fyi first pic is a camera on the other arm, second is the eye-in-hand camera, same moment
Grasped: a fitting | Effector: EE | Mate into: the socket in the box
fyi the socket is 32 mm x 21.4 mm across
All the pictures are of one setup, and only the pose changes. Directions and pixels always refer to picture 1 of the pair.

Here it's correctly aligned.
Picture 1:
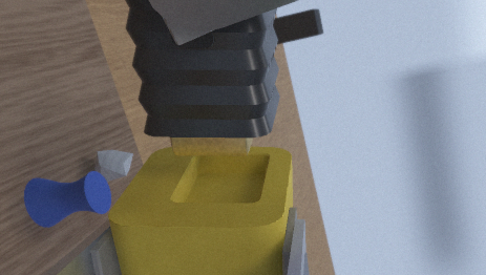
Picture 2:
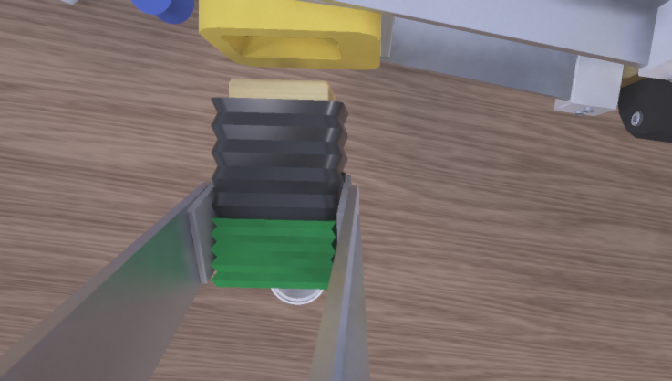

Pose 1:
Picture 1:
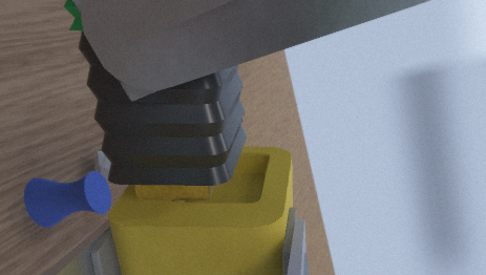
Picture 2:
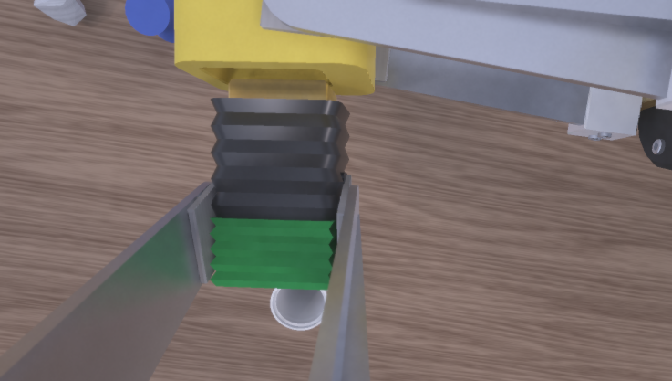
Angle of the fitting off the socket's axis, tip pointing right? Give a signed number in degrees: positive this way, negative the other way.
0
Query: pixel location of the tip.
(186, 177)
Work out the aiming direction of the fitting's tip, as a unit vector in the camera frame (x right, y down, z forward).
[-0.01, 0.85, 0.53]
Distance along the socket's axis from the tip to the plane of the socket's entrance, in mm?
0.2 mm

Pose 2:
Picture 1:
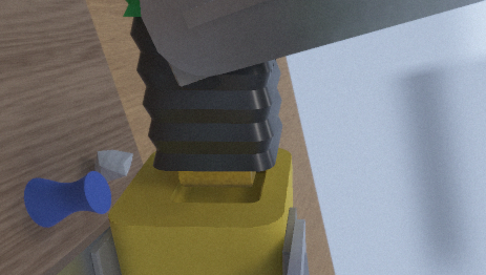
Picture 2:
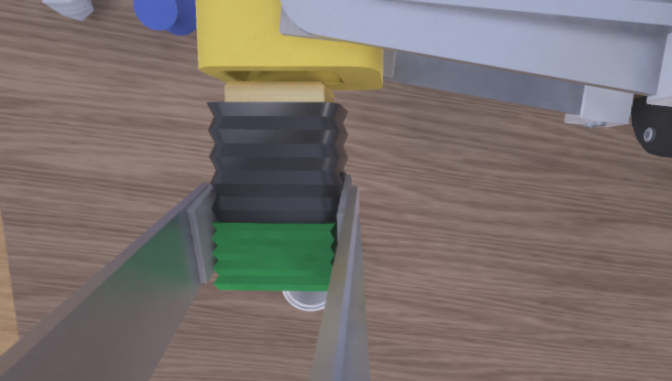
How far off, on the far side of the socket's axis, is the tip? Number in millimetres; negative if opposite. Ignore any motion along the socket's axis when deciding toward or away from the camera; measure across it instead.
+1.0
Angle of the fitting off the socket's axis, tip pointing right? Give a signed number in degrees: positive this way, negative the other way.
0
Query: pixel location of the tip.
(225, 165)
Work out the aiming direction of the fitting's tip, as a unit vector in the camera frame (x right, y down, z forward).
[-0.01, 0.85, 0.53]
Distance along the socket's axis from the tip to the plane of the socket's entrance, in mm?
2.4 mm

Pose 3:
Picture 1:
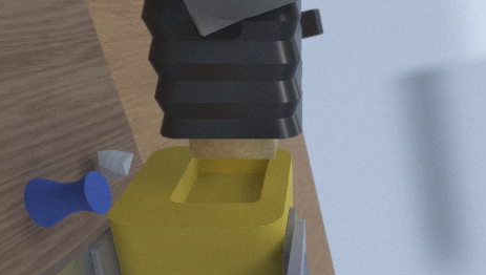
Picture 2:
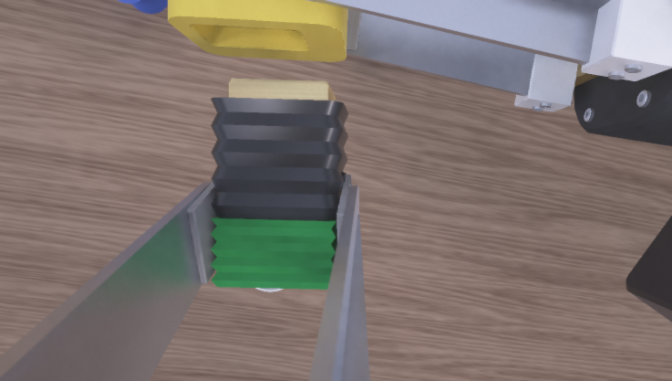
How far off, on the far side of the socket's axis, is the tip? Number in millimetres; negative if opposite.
-12.7
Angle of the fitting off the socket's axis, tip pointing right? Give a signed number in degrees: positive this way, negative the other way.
0
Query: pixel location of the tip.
(240, 135)
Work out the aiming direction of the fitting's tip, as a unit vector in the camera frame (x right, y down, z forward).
[-0.01, 0.84, 0.55]
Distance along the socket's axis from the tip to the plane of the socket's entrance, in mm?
15.3 mm

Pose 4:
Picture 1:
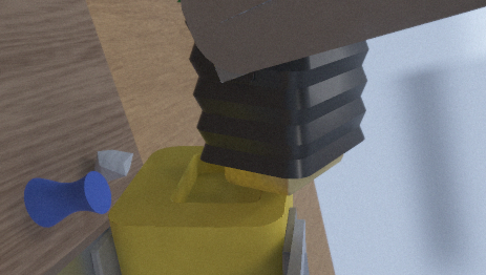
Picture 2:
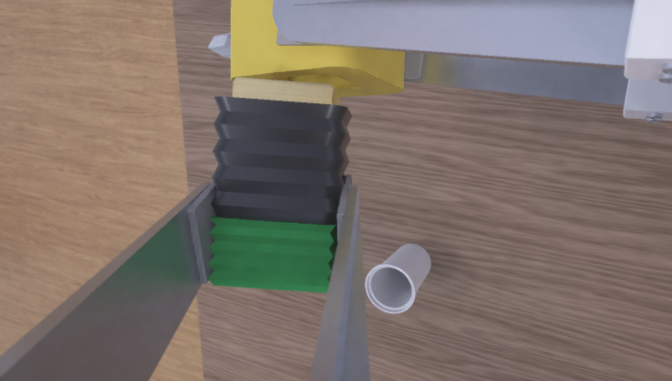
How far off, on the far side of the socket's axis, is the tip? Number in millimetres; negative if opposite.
-9.6
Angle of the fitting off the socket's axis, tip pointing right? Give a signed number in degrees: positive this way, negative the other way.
0
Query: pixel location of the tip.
(287, 171)
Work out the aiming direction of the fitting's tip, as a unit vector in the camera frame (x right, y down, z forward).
[-0.01, 0.87, 0.49]
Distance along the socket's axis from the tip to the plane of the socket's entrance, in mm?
4.5 mm

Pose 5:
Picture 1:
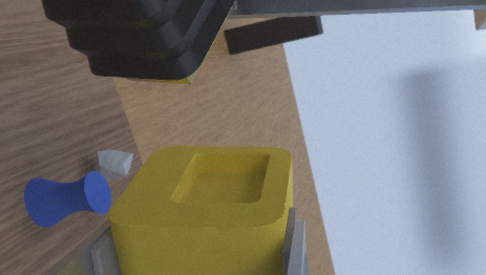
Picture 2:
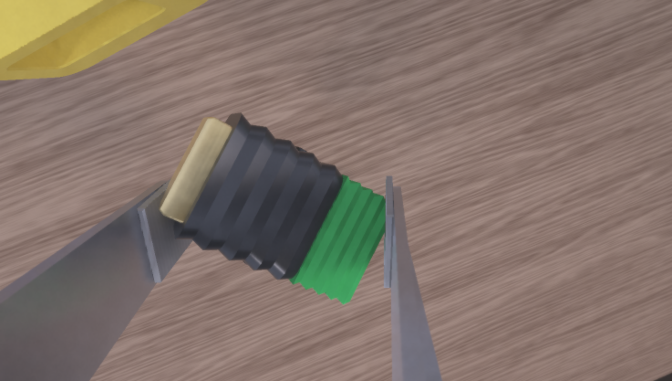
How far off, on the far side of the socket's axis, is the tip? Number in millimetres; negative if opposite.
+2.6
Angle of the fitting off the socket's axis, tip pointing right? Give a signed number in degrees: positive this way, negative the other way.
+20
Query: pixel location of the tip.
(183, 39)
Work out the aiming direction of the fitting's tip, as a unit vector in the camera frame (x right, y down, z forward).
[0.24, 0.46, 0.85]
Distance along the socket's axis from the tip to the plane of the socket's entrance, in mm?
34.3 mm
